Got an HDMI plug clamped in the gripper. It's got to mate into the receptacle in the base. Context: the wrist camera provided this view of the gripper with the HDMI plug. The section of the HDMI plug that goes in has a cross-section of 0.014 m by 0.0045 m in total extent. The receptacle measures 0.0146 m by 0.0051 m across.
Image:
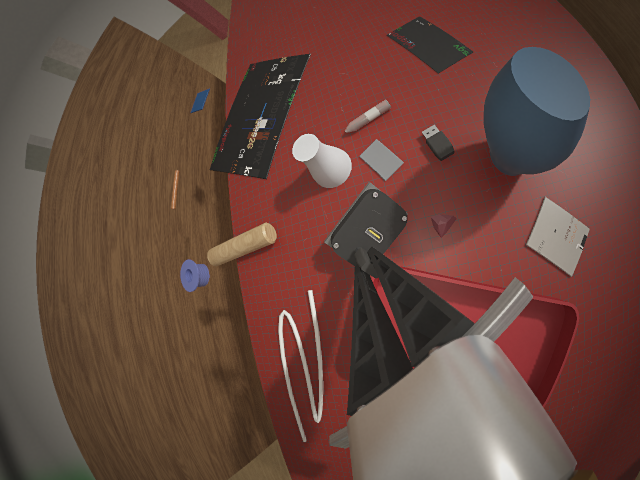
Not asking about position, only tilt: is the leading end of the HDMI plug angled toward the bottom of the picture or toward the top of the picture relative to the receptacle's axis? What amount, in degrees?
up, 2°

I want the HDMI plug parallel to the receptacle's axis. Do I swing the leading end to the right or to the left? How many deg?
left, 1°

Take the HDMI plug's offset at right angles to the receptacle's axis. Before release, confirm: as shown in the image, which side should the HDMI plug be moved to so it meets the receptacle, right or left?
Right

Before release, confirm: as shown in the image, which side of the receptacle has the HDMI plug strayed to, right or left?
Left

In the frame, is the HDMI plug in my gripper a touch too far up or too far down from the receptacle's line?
down

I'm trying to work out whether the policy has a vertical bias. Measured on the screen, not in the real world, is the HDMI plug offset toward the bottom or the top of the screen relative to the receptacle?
Bottom

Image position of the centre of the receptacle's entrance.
(374, 234)

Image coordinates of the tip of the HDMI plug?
(363, 252)

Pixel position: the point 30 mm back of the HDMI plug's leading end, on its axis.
(371, 269)

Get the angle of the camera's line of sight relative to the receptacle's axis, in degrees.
23°

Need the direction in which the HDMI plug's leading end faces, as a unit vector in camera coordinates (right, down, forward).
[-0.03, -0.36, 0.93]

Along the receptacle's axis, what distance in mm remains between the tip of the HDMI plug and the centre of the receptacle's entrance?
4.2 mm

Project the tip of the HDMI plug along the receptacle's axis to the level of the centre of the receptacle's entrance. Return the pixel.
(362, 250)
